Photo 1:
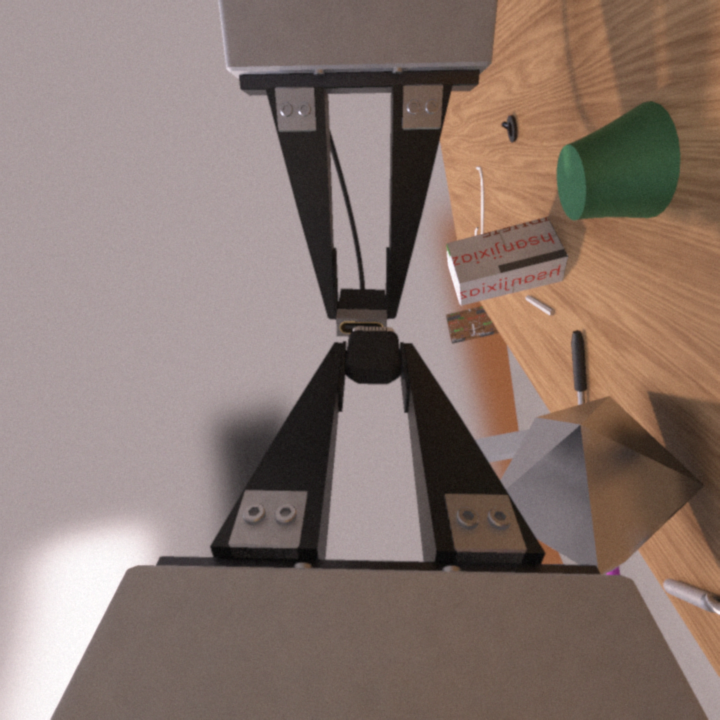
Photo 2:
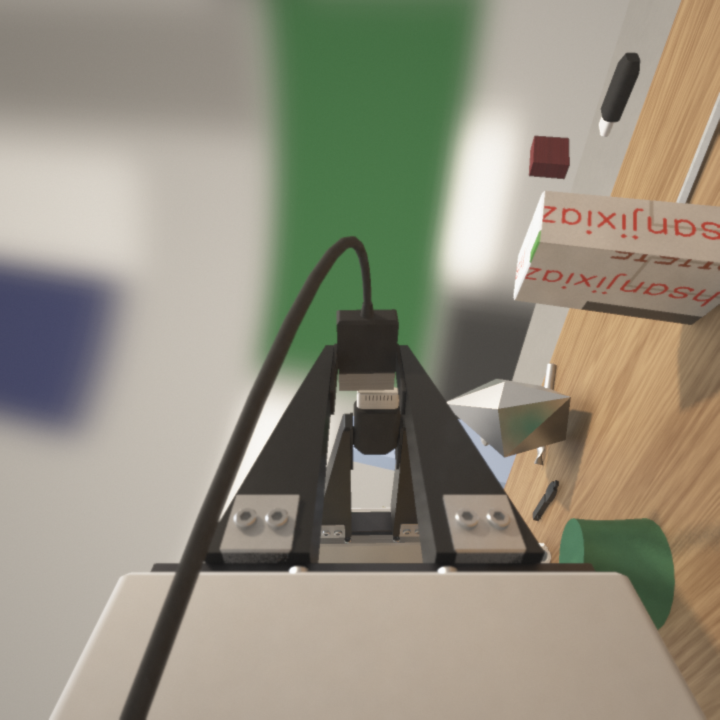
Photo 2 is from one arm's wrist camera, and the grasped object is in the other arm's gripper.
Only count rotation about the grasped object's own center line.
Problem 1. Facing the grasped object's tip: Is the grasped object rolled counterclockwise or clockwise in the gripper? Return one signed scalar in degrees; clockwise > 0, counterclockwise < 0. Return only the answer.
0
